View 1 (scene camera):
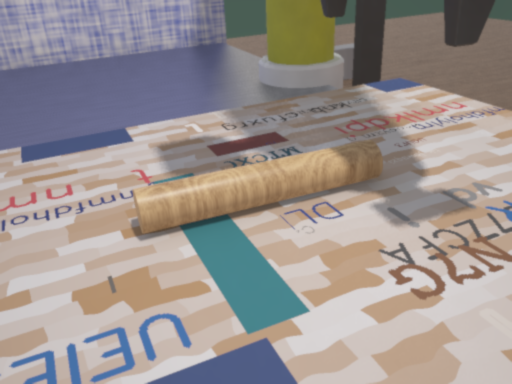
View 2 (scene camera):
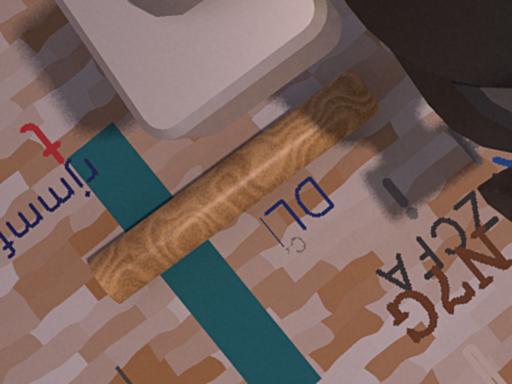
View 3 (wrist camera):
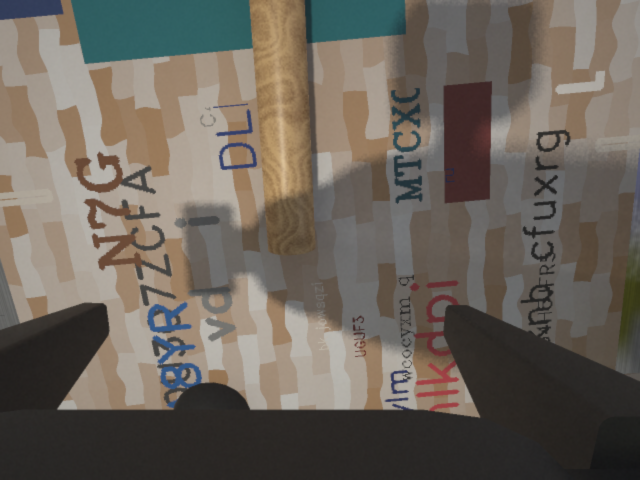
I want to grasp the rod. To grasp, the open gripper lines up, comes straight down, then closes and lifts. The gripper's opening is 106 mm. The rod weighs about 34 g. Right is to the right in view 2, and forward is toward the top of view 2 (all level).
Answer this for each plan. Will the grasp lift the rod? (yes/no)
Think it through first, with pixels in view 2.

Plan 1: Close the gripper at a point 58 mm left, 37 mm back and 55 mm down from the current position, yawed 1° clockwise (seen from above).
Open fingertips: [161, 63] and [300, 285]
Their height above the table: 30 mm
Way in: clear.
Between the pads: nothing. They close 7 mm short of it.
Answer: no
